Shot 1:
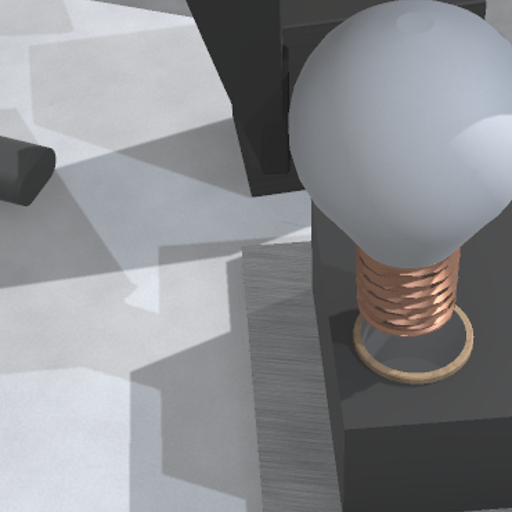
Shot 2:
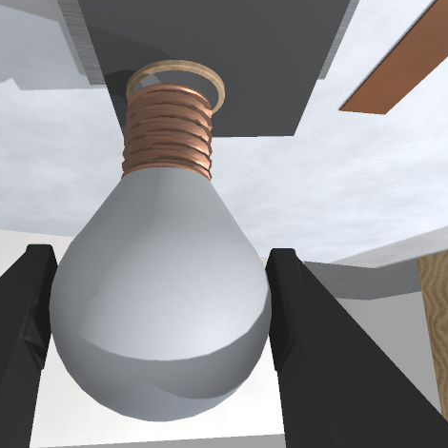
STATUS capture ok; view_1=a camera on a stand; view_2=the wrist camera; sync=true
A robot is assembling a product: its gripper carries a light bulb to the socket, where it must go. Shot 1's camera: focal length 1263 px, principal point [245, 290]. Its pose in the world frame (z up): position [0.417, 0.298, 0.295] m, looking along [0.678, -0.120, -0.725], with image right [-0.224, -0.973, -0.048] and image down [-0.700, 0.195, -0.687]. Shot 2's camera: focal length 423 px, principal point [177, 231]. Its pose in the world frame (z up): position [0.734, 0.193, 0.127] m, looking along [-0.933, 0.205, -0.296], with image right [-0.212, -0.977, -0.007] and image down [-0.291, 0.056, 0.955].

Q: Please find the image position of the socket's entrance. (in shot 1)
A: [413, 332]
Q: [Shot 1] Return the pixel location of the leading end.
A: [405, 302]
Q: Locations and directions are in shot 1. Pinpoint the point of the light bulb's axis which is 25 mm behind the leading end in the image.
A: [408, 233]
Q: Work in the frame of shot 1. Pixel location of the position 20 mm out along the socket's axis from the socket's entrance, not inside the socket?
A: [417, 279]
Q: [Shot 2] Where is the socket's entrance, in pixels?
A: [175, 98]
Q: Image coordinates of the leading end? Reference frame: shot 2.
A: [169, 107]
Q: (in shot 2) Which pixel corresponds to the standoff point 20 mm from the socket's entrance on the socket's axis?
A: [174, 155]
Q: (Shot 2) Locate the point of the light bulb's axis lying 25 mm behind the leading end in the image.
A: [166, 184]
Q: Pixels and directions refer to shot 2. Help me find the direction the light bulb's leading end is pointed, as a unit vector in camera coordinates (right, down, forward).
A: [0.03, -0.95, 0.30]
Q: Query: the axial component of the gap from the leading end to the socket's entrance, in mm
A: 6.4
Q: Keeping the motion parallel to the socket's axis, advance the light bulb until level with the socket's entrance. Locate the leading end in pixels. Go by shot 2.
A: [169, 89]
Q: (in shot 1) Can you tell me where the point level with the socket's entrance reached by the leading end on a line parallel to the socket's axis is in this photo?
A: [404, 319]
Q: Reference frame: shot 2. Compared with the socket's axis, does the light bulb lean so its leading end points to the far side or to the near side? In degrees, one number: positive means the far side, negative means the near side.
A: 0
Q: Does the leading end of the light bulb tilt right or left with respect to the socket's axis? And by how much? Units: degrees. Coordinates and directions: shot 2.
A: 1° right
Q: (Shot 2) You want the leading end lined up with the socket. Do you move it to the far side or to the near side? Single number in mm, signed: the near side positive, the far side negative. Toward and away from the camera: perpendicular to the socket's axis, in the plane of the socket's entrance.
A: -4.7
